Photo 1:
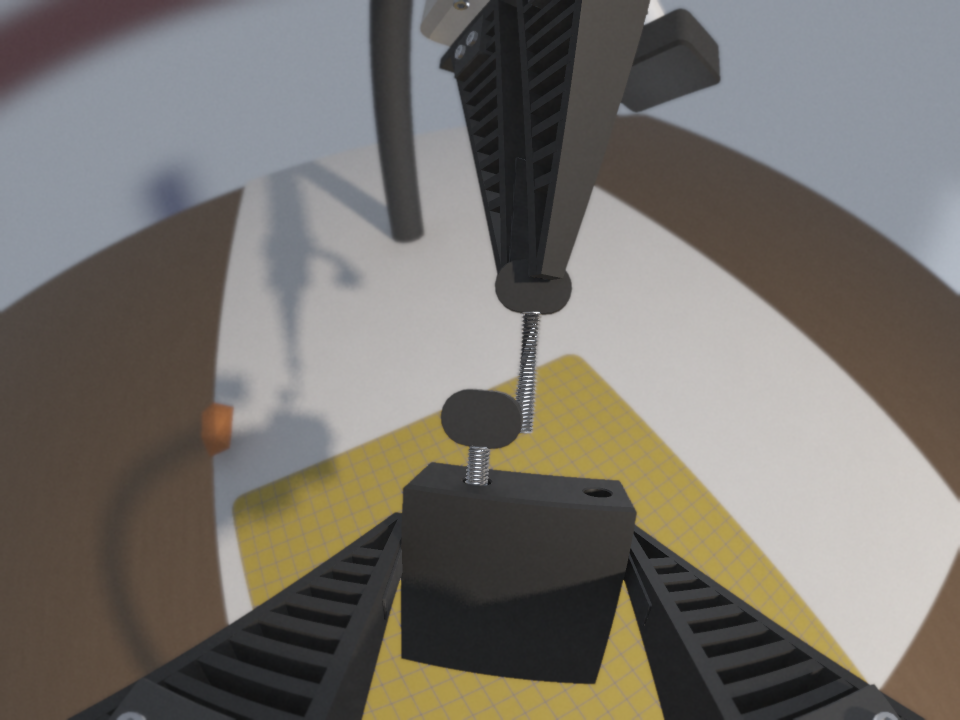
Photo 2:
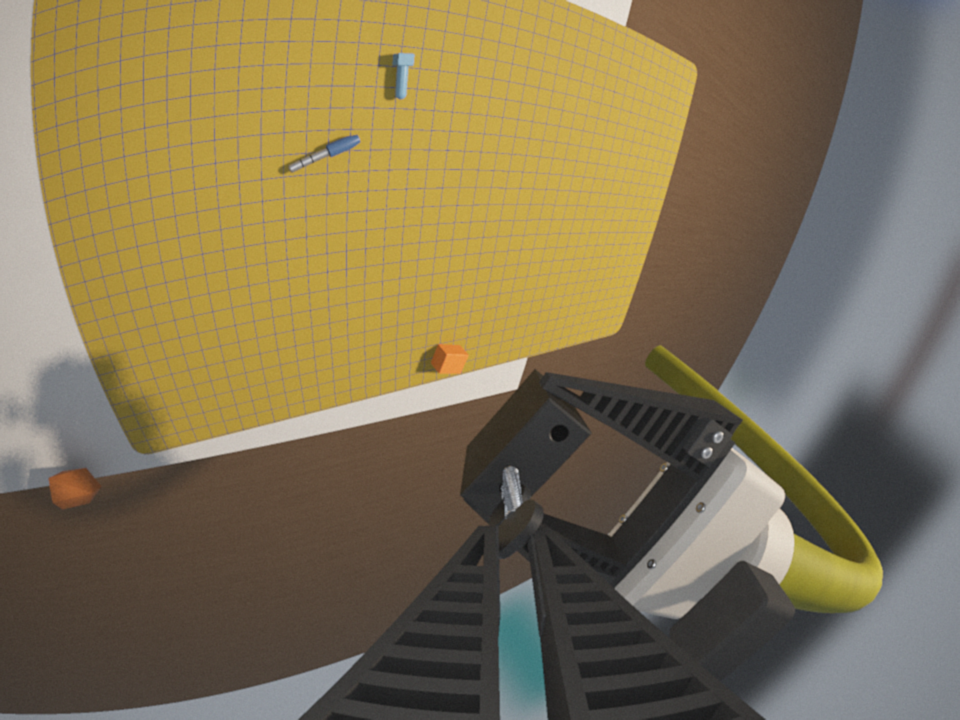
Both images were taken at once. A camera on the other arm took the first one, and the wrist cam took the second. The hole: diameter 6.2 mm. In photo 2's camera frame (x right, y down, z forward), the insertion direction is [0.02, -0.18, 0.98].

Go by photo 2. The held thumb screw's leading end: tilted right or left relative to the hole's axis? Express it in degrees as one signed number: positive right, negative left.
0
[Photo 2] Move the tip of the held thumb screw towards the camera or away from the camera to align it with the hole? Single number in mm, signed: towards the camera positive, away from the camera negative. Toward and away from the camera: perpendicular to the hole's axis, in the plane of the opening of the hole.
5
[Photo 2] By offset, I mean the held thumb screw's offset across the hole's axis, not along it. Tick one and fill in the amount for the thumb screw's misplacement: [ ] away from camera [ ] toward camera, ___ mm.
Away from camera, 5 mm
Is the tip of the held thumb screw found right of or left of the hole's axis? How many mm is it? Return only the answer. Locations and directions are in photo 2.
Left, 19 mm
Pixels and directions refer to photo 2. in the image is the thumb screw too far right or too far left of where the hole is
too far left
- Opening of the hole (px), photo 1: [597, 492]
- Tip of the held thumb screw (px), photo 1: [522, 431]
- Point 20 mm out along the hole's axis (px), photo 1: [608, 400]
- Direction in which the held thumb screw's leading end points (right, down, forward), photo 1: [-0.07, 1.00, 0.03]
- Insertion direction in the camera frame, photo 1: [-0.07, 1.00, 0.03]
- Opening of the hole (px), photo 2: [559, 433]
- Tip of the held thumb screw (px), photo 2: [510, 473]
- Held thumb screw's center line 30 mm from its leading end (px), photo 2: [515, 523]
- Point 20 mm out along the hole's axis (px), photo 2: [569, 457]
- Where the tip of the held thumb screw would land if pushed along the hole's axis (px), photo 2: [509, 459]
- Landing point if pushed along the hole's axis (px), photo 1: [518, 475]
